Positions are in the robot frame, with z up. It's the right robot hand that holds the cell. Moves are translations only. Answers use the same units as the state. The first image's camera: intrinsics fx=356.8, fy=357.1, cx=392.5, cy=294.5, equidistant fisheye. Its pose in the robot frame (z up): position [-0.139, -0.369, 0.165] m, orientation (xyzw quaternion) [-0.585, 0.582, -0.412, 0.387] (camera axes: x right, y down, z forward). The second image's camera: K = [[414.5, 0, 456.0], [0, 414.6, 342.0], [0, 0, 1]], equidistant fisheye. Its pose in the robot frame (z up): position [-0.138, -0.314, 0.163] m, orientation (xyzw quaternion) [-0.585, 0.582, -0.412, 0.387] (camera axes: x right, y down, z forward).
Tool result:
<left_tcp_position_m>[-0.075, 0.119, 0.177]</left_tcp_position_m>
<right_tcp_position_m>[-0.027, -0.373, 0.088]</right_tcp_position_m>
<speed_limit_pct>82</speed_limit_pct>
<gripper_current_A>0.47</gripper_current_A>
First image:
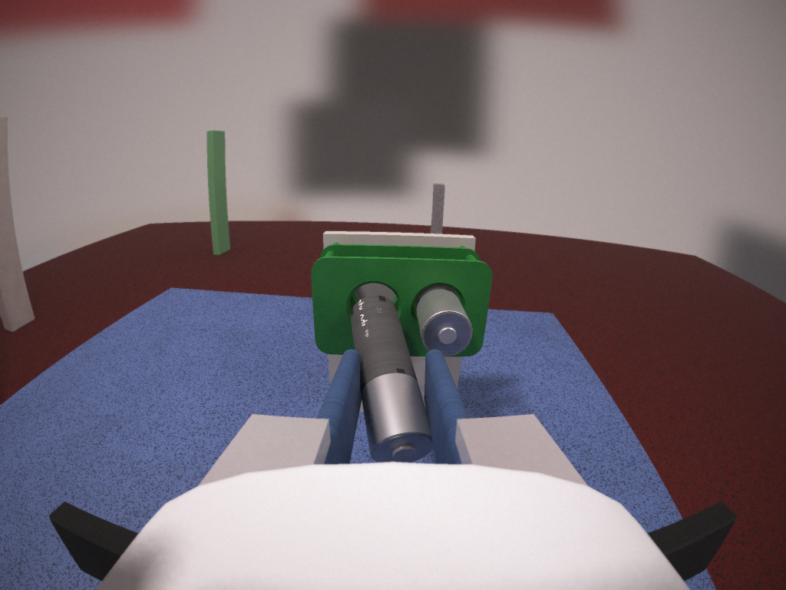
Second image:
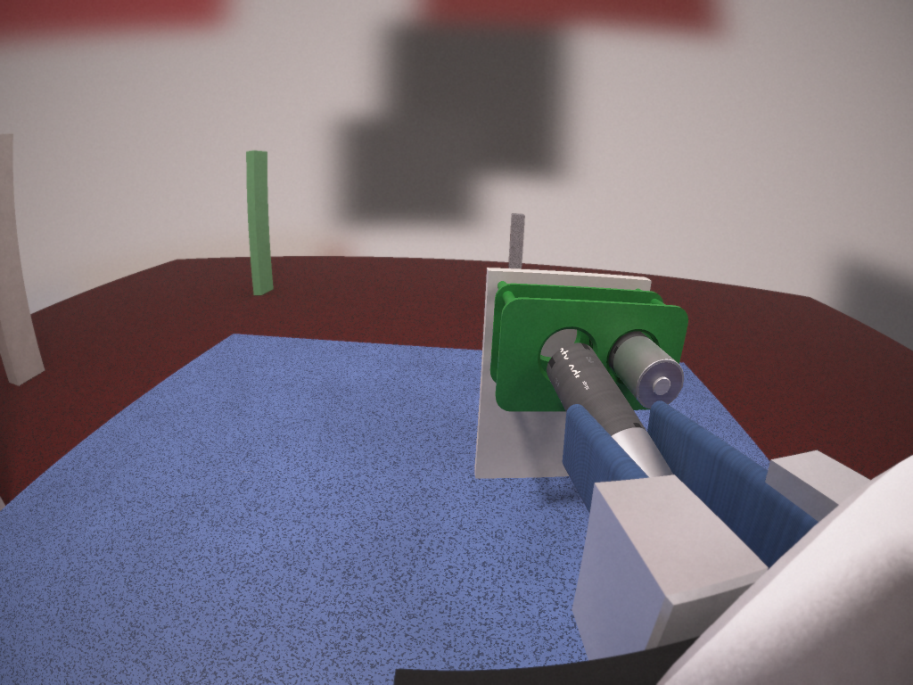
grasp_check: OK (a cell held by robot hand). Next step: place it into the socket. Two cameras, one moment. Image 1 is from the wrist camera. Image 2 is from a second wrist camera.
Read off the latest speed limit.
82%
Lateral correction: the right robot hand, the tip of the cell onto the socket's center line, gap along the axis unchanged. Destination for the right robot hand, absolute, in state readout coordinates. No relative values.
[-0.027, -0.373, 0.089]
